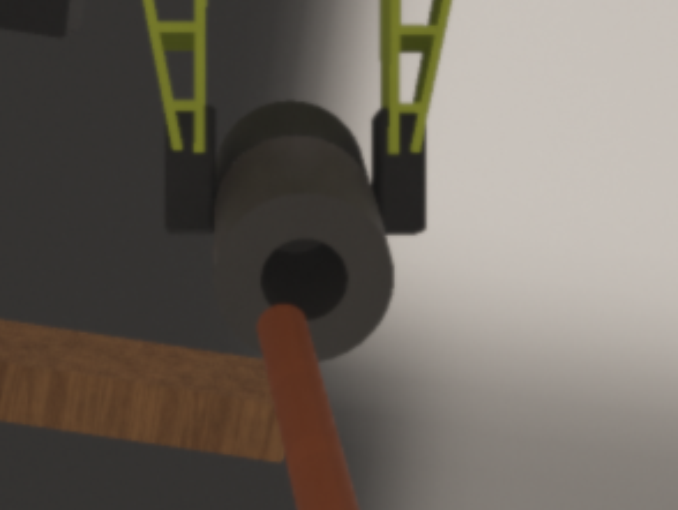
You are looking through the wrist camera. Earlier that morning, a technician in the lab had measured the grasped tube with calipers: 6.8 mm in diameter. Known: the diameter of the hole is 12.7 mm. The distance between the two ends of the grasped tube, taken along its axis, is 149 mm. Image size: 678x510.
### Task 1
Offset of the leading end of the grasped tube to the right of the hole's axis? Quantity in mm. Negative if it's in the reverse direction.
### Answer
-4
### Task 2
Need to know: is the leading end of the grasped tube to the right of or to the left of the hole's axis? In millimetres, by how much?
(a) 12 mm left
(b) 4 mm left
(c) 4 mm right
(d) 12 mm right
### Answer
b
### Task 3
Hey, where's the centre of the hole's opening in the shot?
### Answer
(304, 279)
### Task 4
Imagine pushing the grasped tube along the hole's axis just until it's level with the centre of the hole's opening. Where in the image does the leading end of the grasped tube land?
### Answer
(278, 287)
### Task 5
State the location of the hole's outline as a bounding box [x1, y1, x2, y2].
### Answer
[260, 238, 347, 320]
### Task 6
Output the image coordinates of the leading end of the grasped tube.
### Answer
(281, 326)
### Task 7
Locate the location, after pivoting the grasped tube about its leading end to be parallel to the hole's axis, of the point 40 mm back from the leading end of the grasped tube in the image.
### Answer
(294, 457)
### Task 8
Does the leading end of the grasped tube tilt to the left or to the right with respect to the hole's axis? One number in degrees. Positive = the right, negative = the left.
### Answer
-4
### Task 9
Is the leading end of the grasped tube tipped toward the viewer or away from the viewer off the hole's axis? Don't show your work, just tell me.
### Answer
toward
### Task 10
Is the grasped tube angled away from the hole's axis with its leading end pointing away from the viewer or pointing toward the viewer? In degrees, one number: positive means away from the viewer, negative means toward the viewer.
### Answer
-7
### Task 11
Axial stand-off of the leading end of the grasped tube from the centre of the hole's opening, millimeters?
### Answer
15 mm
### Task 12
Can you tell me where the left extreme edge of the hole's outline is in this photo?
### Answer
(260, 284)
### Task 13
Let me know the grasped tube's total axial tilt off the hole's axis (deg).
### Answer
8°
